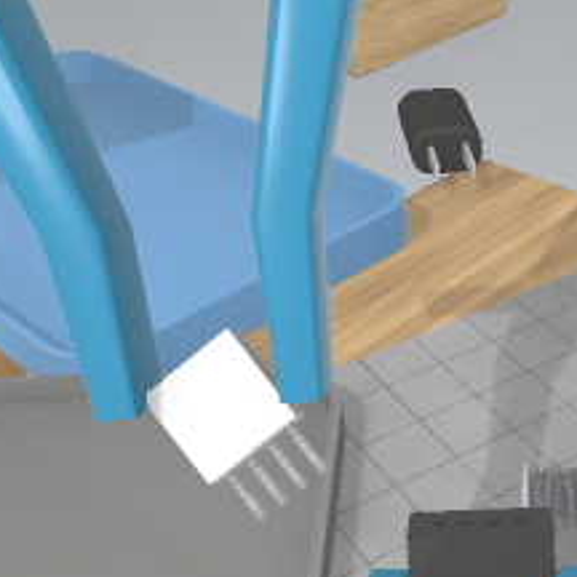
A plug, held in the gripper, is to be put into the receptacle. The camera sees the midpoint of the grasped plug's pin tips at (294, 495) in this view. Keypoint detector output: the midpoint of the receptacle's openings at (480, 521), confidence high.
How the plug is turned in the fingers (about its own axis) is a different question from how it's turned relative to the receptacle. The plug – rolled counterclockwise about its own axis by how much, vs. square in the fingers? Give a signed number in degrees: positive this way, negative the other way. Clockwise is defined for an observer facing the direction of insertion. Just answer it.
-6.9

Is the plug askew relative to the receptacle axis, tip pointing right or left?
right

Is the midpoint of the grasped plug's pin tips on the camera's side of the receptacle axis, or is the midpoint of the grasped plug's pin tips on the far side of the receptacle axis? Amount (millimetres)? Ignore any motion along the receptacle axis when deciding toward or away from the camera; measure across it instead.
far side, 5.6 mm

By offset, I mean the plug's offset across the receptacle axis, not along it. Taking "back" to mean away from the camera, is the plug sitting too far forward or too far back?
too far back

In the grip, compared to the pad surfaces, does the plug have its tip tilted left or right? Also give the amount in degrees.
right, 32.4°

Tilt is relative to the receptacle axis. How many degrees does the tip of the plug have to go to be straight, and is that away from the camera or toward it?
22.7°, away from the camera
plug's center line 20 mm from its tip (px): (203, 379)
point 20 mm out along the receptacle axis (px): (476, 379)
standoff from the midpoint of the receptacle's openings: 3.7 mm
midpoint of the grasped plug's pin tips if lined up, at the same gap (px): (479, 496)
